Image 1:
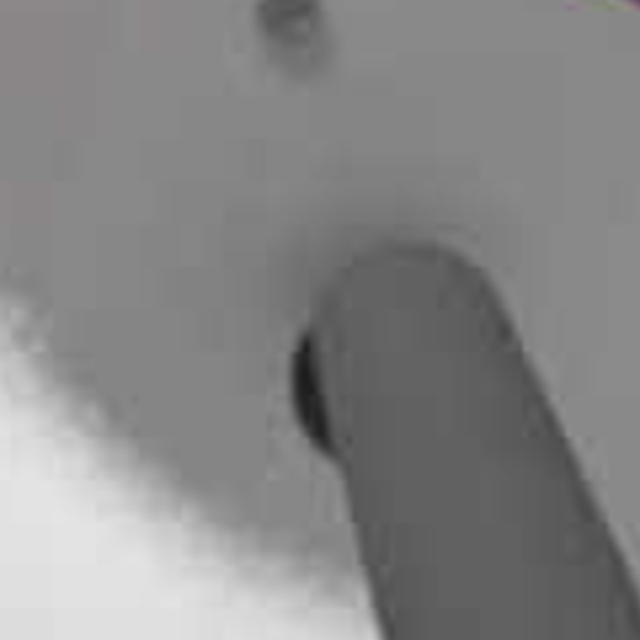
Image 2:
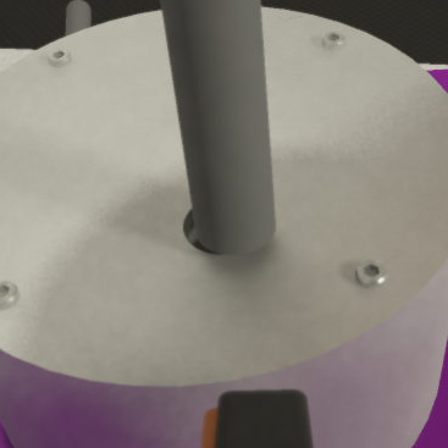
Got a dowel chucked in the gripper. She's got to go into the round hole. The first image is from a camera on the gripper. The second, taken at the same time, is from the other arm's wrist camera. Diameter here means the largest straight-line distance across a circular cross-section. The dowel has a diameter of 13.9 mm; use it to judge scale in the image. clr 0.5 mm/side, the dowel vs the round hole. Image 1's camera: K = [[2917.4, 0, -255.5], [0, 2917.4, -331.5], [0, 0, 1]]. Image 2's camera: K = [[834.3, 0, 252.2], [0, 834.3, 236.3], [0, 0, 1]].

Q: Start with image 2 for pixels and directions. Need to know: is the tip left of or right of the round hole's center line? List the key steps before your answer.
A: Tip at [235, 227], round hole at [224, 223]
Gap along the axis ≈ 2.4 mm
Pushed straight in, it lands at [236, 237]
Its miss has a component of 10.5 px right
Scale that way ≈ 5.68 px/mm
Offset = 10.5 / 5.68 = 1.8 mm
=> Right
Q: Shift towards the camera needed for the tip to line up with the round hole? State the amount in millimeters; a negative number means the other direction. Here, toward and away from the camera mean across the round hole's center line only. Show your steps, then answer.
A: Image 2: tip at [235, 227], round hole at [224, 223]
Image 1: tip at [410, 337], round hole at [393, 384]
Let g be the gap along the axis, d the offset away from image 2's camera, and s the offset to the right in image 2
s ≈ 1.9 mm
In image 2 it looks -0.9 mm out along the axis: 0.71 g + 0.71 d - 0.01 s = -0.9
In image 1 it looks 2.8 mm across the axis (right is positive): -0.95 d - 0.31 s = 2.8
Solving: g = 2.3 mm, d = -3.6 mm
=> -3.6
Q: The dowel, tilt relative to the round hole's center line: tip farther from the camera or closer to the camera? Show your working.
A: If it were straight, the dowel would be seen about 45° from end-on
It's seen about 50° from end-on
Its tail end leans 50 - 45 = 5° farther from the camera, so its tip points closer to the camera
=> Closer
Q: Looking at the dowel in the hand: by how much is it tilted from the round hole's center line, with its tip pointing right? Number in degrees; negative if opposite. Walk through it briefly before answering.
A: Tip at [235, 227]
30 mm back along its center line: [218, 74]
If it were straight, that would be at [220, 84]
The difference has a component of 0.7 px left
At about 6.77 px/mm, that's 0.7 / 6.77 = 0.1 mm
Its tail end leans asin(0.1 / 30) = 0° that way
=> 0
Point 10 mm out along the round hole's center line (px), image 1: [414, 417]
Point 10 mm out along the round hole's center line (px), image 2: [219, 182]
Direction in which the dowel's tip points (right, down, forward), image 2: [0.07, 0.75, 0.66]
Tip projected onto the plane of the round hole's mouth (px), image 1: [405, 329]
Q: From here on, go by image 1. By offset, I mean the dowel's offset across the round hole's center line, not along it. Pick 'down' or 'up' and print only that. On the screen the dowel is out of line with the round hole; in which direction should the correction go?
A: down
